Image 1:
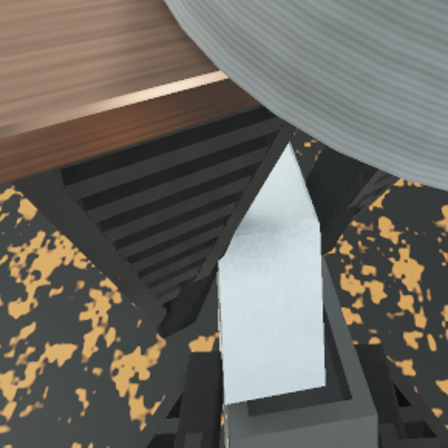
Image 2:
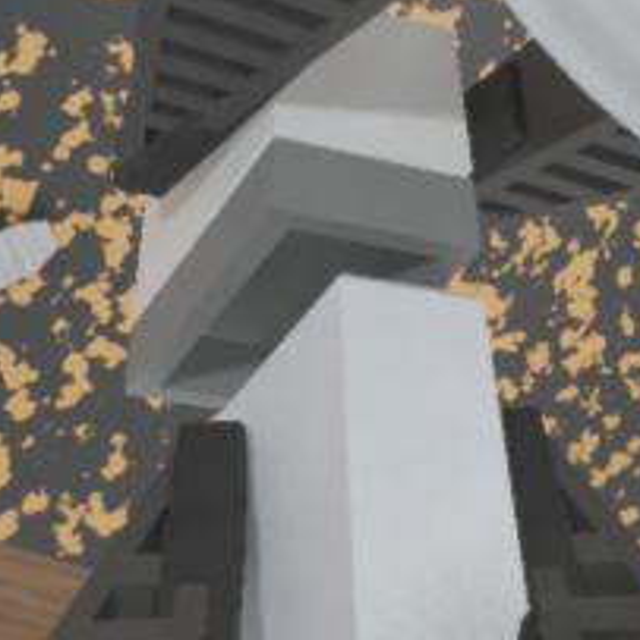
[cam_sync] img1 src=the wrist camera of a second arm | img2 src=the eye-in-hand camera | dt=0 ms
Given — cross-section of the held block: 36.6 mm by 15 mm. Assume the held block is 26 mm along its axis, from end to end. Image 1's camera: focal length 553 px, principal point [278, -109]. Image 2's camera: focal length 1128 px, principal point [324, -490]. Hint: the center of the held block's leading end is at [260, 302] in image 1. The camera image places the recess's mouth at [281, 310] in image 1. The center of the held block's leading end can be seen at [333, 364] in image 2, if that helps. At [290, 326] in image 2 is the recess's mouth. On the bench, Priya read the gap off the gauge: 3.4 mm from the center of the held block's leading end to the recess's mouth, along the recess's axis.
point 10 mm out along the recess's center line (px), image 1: [280, 258]
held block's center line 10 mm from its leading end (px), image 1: [258, 249]
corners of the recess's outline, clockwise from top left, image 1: [231, 247], [304, 238], [352, 399], [248, 416]
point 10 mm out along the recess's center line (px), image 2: [290, 444]
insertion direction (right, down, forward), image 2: [-0.02, -0.53, 0.85]
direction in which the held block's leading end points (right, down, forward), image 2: [-0.04, -0.53, 0.85]
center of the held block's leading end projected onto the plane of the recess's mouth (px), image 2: [332, 326]
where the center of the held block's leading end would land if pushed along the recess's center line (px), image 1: [261, 320]
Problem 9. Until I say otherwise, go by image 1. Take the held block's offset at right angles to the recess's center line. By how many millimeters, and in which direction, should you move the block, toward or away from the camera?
2 mm away from the camera
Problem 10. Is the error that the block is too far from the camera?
No
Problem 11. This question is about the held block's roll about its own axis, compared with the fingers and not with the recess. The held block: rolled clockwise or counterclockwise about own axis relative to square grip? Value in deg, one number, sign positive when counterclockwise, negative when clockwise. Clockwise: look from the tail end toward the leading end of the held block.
-24.8
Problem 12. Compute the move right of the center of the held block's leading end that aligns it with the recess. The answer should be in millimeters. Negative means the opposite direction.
4
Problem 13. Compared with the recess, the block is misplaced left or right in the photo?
Left
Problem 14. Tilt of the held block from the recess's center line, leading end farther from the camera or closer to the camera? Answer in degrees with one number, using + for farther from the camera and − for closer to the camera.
1.1
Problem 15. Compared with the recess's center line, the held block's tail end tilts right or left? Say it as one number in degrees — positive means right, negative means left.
-1.1
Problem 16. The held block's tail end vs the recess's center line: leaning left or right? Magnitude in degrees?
1.1 deg left
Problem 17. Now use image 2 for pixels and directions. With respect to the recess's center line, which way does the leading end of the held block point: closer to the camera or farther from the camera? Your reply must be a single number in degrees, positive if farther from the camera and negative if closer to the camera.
0.4
